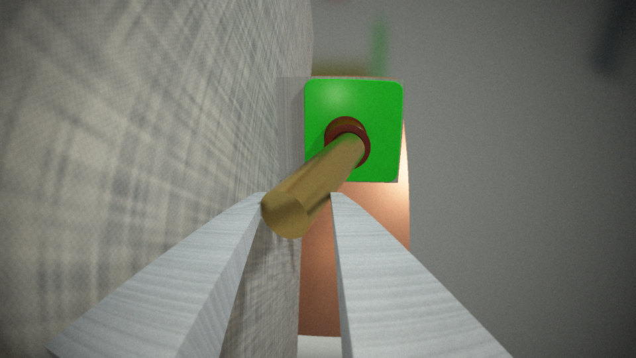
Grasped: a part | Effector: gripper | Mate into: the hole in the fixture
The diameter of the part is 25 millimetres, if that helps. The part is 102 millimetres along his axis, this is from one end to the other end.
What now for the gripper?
Swing the part's back end 19 degrees right and 5 degrees up in the image, pivoting on its tip. Move the part 2.6 mm down in the image. Then push it straight in.

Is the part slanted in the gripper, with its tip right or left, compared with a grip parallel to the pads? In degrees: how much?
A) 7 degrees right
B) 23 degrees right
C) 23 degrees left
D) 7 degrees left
B
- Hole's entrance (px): (347, 147)
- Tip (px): (349, 148)
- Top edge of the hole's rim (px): (347, 130)
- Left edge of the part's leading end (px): (334, 146)
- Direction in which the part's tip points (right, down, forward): [0.39, -0.39, 0.83]

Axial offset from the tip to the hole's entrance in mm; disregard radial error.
Can't tell exactly when looking along the axis: roughly 3 to 26 mm. A side view would settle it.
